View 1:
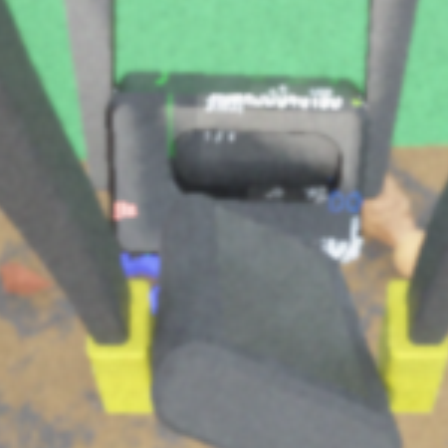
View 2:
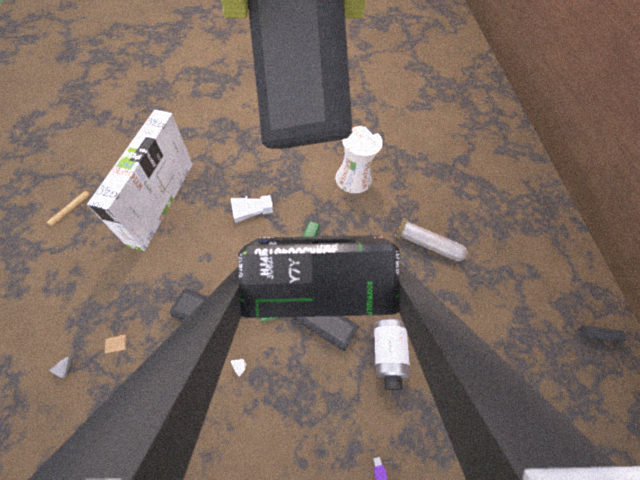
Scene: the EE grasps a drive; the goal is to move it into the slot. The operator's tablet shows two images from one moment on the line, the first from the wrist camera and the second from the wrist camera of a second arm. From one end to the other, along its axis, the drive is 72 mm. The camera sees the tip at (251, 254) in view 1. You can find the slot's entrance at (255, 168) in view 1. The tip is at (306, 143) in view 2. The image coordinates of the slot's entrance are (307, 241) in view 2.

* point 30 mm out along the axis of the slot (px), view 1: (254, 214)
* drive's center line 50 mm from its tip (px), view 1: (269, 362)
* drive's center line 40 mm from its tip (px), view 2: (296, 23)
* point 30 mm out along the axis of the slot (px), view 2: (305, 155)
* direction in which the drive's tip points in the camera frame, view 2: [0.08, 0.99, 0.14]
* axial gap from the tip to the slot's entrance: 35.2 mm
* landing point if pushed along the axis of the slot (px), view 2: (308, 239)
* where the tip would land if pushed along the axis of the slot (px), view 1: (254, 196)
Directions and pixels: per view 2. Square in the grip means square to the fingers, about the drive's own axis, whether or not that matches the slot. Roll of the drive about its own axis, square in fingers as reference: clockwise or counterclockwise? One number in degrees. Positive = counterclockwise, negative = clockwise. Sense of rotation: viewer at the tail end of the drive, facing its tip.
-25
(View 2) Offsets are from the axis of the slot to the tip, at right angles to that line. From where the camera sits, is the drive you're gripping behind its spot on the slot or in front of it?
Behind
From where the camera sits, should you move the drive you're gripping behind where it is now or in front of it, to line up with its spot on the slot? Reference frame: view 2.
In front
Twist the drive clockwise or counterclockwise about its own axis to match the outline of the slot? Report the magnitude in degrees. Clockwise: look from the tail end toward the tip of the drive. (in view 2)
counterclockwise, 23°
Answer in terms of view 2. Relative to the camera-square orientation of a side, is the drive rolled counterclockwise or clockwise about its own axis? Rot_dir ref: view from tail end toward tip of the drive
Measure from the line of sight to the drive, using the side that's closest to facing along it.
clockwise
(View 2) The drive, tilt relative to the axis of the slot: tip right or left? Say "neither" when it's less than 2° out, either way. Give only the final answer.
right
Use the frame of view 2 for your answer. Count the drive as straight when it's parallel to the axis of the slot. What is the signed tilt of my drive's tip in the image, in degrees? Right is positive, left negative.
4°
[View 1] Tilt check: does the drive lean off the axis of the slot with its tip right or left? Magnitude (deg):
left, 3°
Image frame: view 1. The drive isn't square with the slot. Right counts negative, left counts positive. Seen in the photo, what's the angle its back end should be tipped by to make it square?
3°
